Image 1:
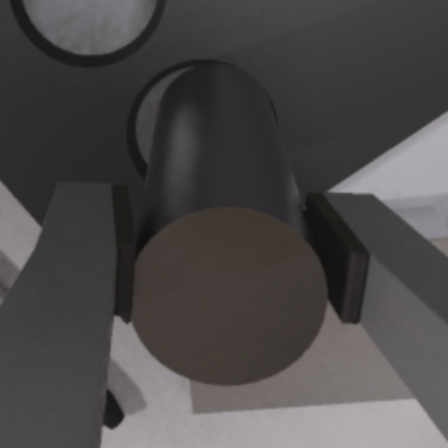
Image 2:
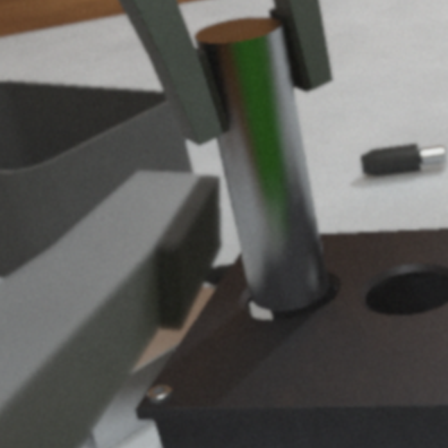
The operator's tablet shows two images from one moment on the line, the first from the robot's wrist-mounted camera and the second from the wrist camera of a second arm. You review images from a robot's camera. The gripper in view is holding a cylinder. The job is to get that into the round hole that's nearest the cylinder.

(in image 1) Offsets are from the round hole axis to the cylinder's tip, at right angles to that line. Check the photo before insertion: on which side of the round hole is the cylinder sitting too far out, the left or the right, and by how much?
The right, 2.7 mm
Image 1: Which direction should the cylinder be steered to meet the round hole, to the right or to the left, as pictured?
It should be steered to the left.
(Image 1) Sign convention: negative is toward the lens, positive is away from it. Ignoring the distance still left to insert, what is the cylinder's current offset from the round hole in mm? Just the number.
-4.0
